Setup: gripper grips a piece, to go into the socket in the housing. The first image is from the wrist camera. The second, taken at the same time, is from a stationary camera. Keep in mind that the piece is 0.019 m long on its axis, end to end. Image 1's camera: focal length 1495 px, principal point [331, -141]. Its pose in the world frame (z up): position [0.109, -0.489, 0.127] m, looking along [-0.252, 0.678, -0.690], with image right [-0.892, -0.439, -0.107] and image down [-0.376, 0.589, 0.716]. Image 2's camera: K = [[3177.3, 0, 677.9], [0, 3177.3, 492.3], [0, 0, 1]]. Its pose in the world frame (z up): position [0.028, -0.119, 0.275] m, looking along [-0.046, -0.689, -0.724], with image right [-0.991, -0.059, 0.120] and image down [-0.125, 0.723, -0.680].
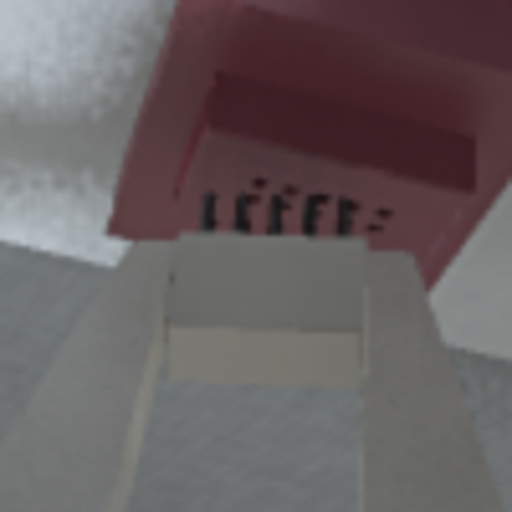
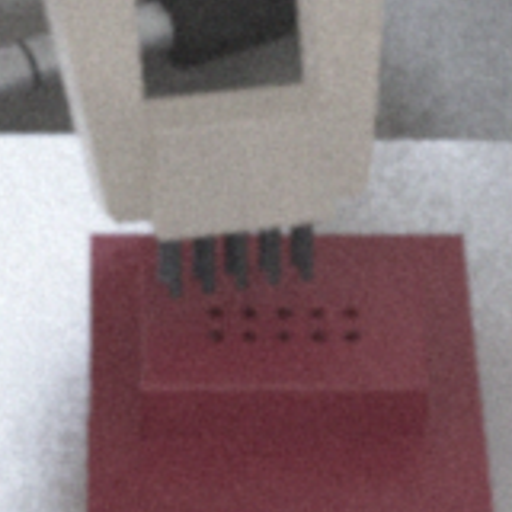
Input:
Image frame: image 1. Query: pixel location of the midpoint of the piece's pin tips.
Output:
[277, 211]
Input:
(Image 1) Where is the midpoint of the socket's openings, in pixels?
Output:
[317, 206]
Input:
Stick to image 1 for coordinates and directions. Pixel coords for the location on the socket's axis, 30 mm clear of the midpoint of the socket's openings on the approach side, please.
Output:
[281, 485]
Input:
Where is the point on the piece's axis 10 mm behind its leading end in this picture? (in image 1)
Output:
[270, 282]
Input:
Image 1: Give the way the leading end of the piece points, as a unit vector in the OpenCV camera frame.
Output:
[0.03, -0.50, 0.87]
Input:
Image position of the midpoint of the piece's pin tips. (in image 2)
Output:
[236, 279]
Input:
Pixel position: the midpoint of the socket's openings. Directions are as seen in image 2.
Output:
[283, 322]
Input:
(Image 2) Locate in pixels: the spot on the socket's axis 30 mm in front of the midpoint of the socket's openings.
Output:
[292, 101]
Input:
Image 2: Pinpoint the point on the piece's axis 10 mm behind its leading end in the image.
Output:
[236, 191]
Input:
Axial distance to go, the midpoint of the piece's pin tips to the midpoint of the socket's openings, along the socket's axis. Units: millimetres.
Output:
3.5 mm
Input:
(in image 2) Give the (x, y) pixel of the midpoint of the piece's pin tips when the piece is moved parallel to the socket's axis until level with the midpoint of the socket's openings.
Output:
[235, 303]
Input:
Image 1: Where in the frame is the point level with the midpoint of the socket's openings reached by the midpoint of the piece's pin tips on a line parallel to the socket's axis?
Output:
[281, 182]
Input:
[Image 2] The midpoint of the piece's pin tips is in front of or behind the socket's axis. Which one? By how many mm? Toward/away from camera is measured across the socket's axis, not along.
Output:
2.6 mm behind
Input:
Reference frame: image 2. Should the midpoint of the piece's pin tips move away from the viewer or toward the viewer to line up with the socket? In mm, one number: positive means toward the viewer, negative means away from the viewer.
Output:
2.6
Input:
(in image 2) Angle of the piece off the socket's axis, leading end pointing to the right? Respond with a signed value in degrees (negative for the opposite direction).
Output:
1.3
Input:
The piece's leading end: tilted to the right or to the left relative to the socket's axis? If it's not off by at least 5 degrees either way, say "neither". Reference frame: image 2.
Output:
neither
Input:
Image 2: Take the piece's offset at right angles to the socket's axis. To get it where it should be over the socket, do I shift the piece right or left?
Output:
right
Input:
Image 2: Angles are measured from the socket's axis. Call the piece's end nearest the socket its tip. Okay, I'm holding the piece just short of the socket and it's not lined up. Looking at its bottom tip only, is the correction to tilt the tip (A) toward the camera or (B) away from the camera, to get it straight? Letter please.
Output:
B
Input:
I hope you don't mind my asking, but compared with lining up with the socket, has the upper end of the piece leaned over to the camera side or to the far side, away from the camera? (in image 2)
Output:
Far side
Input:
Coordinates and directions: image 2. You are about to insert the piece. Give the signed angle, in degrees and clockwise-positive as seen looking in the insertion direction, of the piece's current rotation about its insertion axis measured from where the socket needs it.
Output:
-15.7°
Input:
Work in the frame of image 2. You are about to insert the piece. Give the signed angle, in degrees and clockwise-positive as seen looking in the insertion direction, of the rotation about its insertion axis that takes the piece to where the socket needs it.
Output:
+15.7°
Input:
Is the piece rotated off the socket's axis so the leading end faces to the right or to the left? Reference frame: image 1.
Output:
Left
